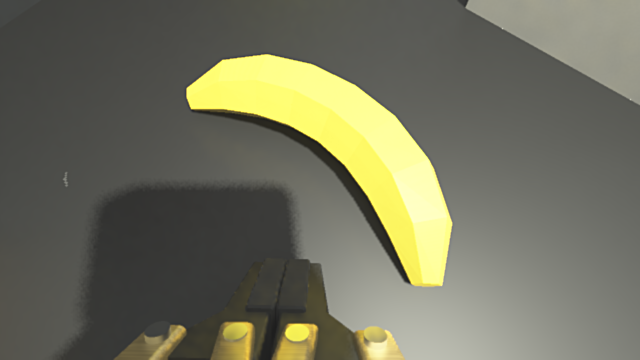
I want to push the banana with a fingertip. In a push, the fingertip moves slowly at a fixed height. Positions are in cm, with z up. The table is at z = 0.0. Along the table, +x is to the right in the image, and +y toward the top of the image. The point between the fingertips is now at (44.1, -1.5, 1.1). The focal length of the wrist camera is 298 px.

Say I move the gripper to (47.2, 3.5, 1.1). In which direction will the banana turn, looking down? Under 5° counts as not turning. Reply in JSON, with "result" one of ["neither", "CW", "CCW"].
{"result": "CCW"}

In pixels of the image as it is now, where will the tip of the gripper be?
(373, 149)
